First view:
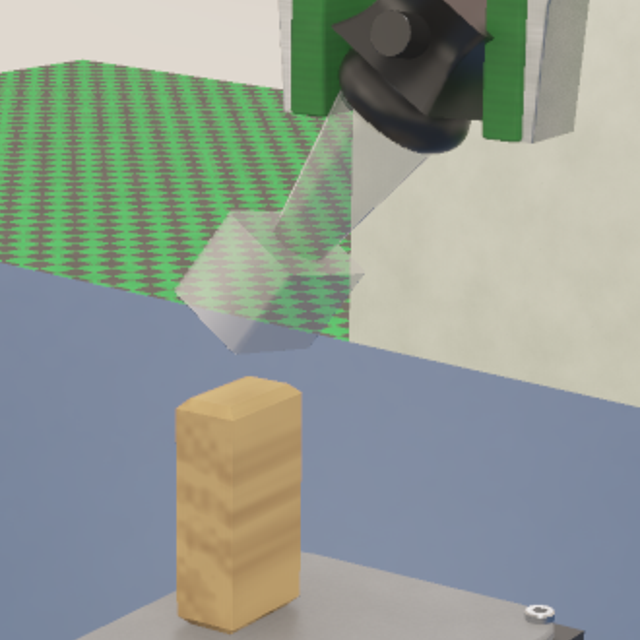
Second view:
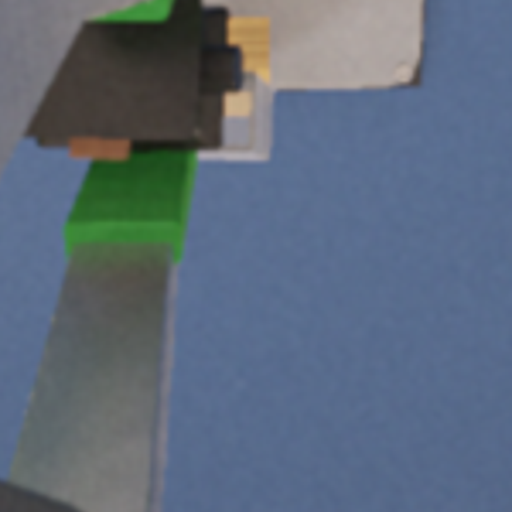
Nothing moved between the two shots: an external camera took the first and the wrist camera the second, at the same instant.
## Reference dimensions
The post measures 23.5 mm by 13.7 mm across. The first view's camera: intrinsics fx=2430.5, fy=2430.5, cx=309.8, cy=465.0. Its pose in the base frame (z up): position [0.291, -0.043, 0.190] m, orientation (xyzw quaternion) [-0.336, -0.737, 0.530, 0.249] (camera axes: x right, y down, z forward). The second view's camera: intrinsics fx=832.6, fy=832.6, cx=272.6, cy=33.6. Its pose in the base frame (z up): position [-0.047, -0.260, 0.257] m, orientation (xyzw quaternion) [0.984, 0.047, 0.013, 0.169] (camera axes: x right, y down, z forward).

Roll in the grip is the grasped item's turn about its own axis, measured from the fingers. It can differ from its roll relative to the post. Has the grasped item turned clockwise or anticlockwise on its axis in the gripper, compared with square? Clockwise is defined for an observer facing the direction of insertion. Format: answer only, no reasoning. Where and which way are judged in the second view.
Anticlockwise
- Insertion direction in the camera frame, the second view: [-0.01, -0.33, 0.94]
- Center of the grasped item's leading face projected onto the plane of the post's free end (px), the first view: [241, 387]
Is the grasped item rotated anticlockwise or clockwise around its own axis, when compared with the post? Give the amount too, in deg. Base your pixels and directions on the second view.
0°
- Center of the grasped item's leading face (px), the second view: [215, 121]
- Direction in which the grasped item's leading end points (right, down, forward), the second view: [0.18, 0.23, 0.96]
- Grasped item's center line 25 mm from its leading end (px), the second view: [187, 106]
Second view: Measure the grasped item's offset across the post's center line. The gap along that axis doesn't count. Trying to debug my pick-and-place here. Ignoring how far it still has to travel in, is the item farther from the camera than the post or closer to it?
Farther
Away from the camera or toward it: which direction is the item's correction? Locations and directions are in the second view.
Toward the camera.
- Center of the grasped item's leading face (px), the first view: [242, 320]
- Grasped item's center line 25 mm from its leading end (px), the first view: [313, 222]
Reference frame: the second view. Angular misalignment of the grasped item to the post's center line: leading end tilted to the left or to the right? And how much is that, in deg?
Right, 15°
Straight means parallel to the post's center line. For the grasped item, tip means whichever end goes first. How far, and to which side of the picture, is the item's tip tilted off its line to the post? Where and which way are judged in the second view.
15° to the right
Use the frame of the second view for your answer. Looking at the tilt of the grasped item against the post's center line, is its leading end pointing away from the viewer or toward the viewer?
Away
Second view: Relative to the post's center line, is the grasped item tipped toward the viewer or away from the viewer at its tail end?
Toward
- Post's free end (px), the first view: [239, 390]
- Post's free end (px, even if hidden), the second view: [226, 96]
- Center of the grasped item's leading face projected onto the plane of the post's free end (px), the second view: [218, 99]
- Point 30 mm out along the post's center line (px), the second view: [220, 148]
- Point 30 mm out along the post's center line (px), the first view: [240, 241]
